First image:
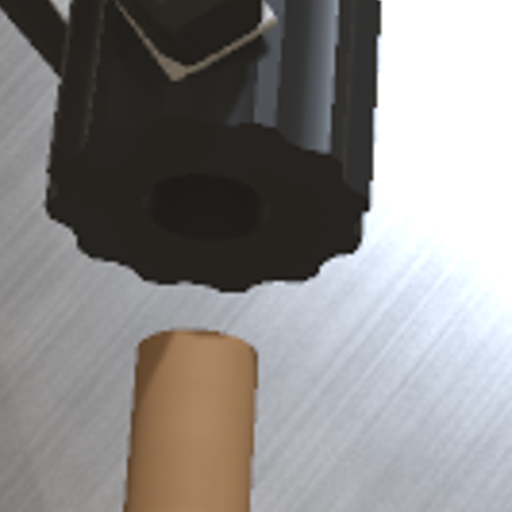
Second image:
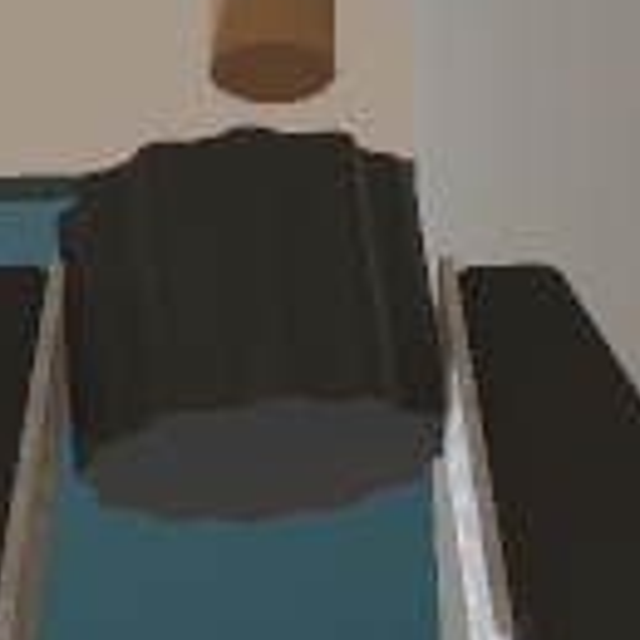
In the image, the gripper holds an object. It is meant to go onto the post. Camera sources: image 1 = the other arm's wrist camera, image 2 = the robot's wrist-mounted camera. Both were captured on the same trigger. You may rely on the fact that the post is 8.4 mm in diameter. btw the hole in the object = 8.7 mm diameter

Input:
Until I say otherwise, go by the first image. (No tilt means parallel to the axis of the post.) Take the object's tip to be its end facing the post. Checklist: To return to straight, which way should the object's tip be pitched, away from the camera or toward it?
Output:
The tip should be pitched 6° away from the camera.
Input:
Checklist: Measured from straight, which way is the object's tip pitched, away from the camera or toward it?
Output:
The tip is pitched 6° toward the camera.
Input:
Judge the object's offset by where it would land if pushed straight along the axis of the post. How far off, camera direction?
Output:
2.3 mm too close to the camera.
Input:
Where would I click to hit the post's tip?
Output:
(197, 353)
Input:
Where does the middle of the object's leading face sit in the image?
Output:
(205, 207)
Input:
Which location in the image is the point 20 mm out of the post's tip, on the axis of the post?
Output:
(215, 98)
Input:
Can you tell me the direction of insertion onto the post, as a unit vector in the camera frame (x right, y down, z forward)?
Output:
[-0.07, 0.86, -0.51]
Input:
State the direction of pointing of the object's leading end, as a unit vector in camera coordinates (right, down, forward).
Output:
[-0.09, 0.80, -0.59]
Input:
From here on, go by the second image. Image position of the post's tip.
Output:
(272, 73)
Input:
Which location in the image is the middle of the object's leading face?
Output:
(237, 210)
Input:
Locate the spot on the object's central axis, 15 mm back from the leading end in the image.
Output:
(261, 428)
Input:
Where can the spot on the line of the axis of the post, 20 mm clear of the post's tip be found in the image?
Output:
(274, 352)
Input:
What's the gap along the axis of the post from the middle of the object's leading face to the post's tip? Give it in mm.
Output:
10.0 mm
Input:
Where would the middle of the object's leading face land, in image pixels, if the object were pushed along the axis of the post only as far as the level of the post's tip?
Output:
(237, 75)
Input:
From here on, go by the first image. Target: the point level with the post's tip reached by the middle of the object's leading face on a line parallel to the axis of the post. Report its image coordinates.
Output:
(196, 340)
